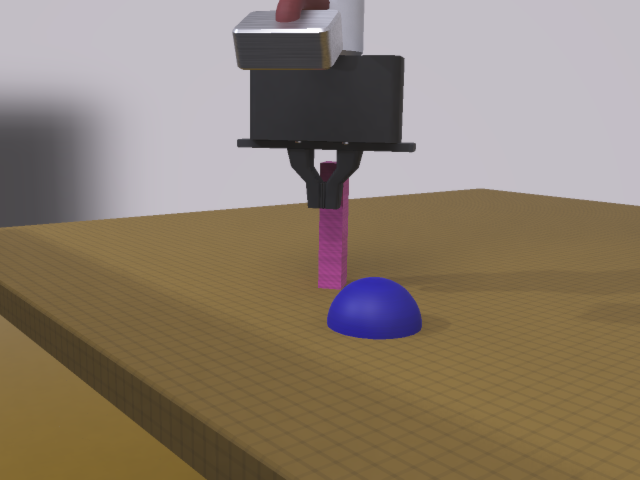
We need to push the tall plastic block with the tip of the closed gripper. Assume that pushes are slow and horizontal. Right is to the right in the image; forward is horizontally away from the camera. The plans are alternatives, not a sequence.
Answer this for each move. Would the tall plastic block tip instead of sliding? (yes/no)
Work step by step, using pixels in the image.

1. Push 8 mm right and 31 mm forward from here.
Center of mass: (333, 224)
Path: (324, 207) to (333, 202)
The push is 67 mm up, and the edge of the base is 11 mm past the center of mass.
Tipping takes table friction over about 0.2, and most tables have more.
Answer: yes

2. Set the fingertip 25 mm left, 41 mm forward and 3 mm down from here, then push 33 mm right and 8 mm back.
Center of mass: (333, 224)
Path: (291, 203) to (334, 205)
The push is 64 mm up, and the edge of the base is 9 mm past the center of mass.
Tipping takes table friction over about 0.1, and most tables have more.
Answer: yes
